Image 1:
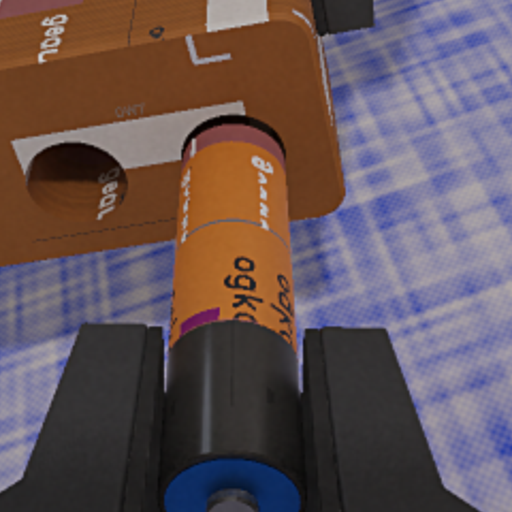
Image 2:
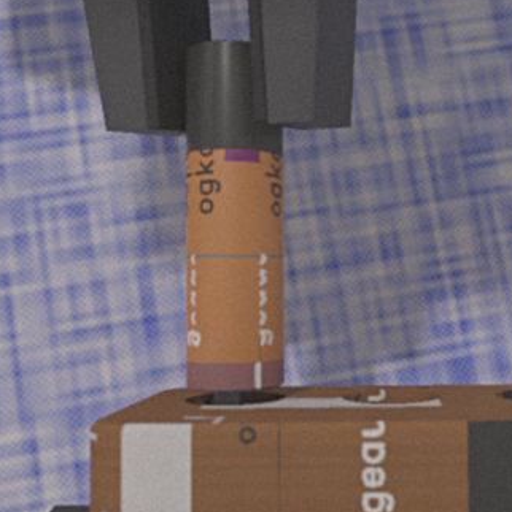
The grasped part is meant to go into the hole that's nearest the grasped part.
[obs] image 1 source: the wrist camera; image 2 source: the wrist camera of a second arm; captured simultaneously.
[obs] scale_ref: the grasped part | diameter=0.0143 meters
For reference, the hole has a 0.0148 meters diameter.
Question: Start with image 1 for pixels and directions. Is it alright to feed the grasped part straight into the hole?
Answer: Yes. It's lined up and straight, so push it straight in.
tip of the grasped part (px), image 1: (233, 164)
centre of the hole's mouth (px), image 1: (233, 156)
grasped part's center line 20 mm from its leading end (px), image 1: (233, 269)
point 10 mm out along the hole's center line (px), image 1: (233, 204)
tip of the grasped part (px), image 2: (235, 386)
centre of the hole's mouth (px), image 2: (236, 398)
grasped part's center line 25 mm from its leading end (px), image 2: (235, 219)
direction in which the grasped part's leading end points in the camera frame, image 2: [0.01, 1.00, -0.03]
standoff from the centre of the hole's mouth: 1.8 mm
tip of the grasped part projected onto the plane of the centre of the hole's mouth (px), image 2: (235, 398)
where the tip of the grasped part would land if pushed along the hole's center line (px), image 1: (233, 155)
